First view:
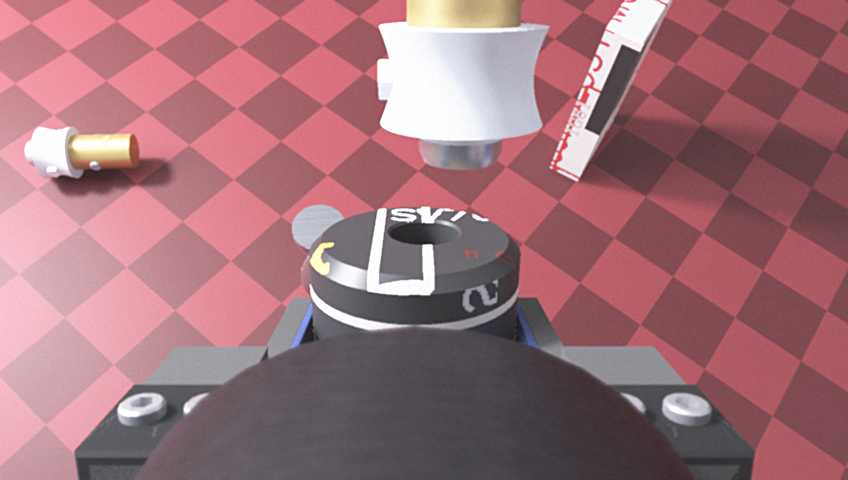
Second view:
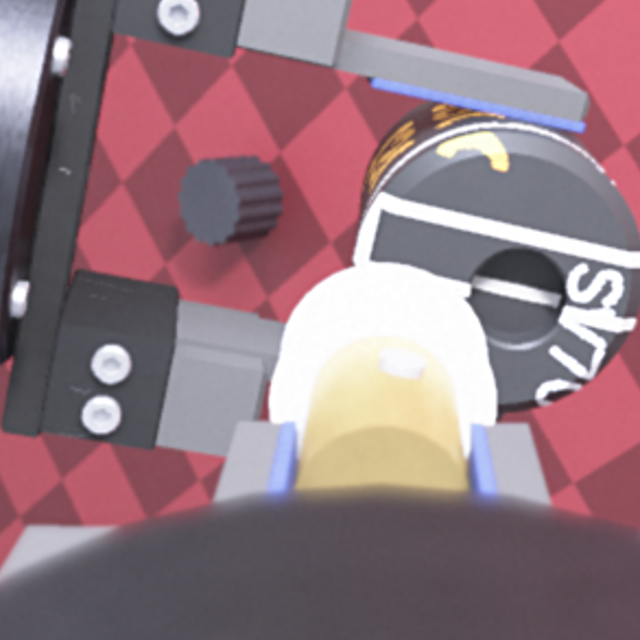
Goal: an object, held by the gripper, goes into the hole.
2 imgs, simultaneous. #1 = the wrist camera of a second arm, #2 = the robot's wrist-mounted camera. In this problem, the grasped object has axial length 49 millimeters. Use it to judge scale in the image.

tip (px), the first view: [460, 160]
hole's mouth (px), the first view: [424, 231]
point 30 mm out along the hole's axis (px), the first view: [425, 76]
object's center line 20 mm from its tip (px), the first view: [463, 30]
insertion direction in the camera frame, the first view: [0.00, 0.93, 0.37]
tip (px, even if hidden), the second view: [383, 349]
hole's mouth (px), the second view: [518, 299]
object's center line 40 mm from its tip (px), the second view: [382, 472]
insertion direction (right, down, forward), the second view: [0.00, -0.27, 0.96]
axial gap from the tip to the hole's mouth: 19.0 mm
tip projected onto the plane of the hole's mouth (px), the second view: [384, 307]
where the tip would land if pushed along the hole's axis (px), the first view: [457, 267]
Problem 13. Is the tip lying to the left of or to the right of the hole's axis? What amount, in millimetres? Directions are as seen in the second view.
left, 18.6 mm
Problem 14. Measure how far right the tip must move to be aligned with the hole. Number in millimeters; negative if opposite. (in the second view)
18.6
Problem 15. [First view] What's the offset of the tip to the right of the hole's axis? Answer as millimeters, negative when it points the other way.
6.1
